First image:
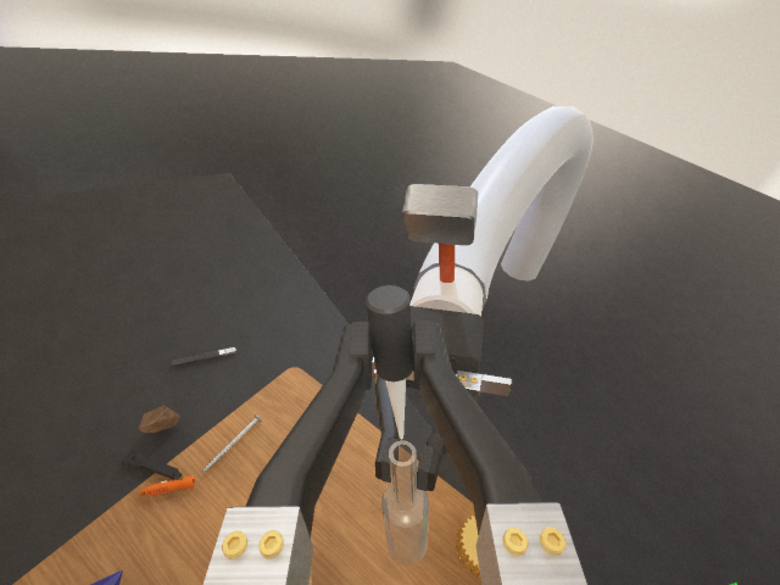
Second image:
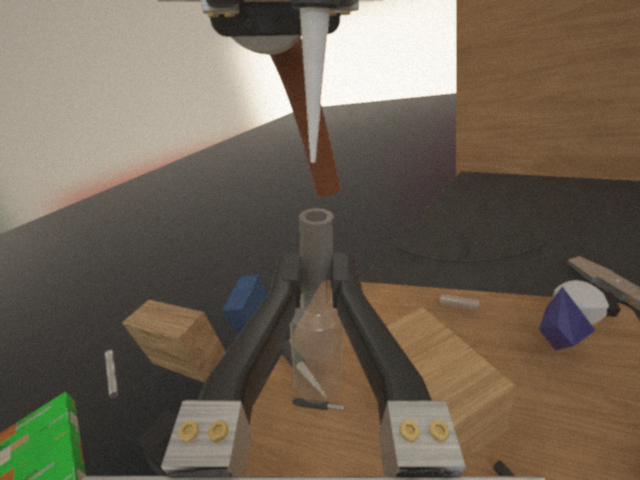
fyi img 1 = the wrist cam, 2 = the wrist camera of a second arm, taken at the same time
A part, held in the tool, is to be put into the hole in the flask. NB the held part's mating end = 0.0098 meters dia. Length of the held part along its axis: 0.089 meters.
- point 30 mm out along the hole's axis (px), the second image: [315, 147]
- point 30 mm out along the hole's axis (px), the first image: [400, 420]

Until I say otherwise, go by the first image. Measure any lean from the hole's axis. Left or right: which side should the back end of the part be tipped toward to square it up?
Right

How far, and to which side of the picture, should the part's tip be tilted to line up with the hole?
2° to the left
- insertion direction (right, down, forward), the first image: [0.05, 0.79, 0.61]
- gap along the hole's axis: 22.9 mm
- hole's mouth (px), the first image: [402, 453]
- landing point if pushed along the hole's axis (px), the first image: [402, 461]
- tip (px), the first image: [401, 437]

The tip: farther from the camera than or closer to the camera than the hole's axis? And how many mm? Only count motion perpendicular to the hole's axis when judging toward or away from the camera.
closer, 4.9 mm

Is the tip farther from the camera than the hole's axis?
no
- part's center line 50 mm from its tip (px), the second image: [314, 13]
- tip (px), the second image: [312, 161]
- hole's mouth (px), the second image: [316, 216]

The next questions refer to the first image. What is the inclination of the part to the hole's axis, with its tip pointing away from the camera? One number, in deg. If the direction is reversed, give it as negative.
0
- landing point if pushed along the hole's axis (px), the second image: [313, 211]
